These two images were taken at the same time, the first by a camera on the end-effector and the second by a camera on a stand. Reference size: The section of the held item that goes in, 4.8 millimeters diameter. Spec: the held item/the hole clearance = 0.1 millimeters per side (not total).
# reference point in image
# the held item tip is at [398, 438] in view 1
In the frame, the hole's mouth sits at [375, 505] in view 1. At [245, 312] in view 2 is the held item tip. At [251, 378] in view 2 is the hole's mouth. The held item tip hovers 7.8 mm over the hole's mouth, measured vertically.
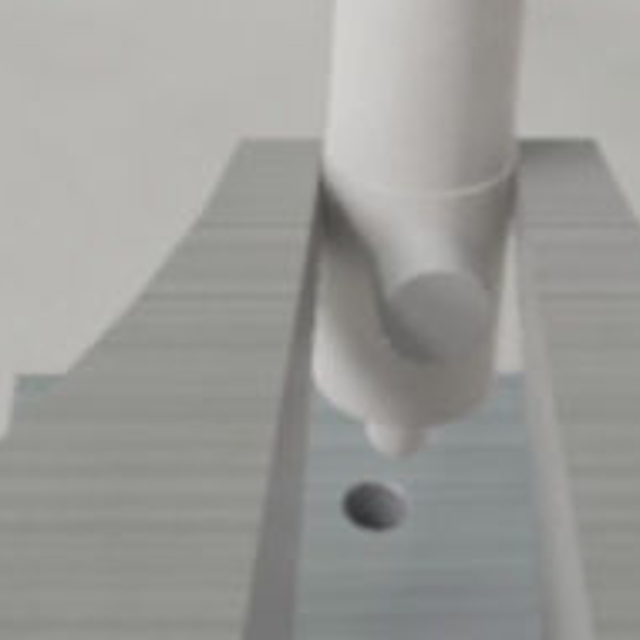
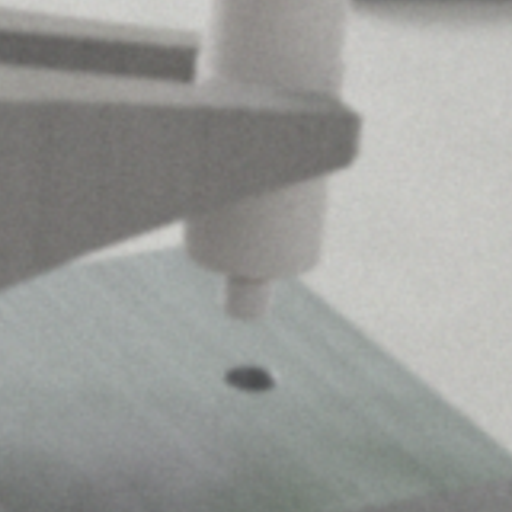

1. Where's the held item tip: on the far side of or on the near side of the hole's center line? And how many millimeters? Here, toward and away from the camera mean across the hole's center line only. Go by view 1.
near side, 2 mm
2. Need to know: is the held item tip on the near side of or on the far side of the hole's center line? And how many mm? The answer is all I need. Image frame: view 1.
near side, 2 mm
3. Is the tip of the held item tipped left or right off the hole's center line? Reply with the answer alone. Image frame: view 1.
right
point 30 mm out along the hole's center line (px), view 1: [418, 152]
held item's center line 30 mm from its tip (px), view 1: [427, 64]
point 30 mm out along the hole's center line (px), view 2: [288, 81]
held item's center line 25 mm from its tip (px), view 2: [272, 53]
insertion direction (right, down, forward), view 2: [0.00, 0.83, 0.56]
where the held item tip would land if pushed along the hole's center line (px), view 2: [236, 385]
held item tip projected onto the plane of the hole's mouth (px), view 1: [387, 525]
